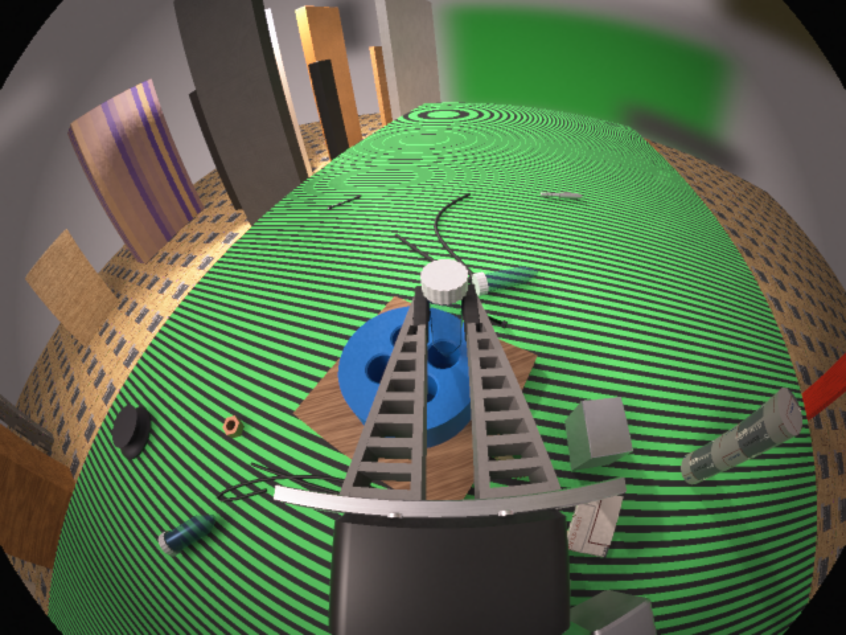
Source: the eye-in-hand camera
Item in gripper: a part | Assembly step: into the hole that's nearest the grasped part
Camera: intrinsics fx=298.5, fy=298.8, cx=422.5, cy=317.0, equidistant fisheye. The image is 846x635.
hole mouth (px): [443, 353]
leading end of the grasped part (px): [447, 354]
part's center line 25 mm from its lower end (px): [446, 329]
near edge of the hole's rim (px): [444, 367]
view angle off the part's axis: 33 degrees
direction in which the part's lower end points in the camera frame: [0.08, 0.64, 0.77]
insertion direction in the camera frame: [0.09, 0.64, 0.76]
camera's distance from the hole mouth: 18.7 cm
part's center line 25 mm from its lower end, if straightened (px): [446, 329]
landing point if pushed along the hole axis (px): [447, 358]
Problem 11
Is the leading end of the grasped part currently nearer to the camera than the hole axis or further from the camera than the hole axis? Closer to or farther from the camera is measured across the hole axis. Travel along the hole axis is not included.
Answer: nearer
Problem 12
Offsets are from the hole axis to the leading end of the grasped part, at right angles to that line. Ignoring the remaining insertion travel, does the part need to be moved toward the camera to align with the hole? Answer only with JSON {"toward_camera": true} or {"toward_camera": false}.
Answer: {"toward_camera": false}
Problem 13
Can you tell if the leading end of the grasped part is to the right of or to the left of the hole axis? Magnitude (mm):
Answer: 2.6 mm right
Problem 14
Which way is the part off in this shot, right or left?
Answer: It's off to the right.
